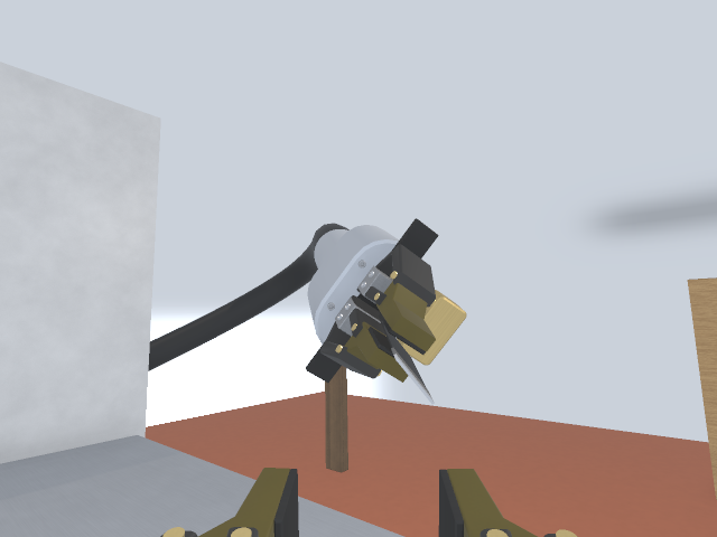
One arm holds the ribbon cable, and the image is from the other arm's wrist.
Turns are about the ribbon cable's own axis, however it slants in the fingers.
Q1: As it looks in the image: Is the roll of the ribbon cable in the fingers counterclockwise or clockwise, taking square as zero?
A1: clockwise
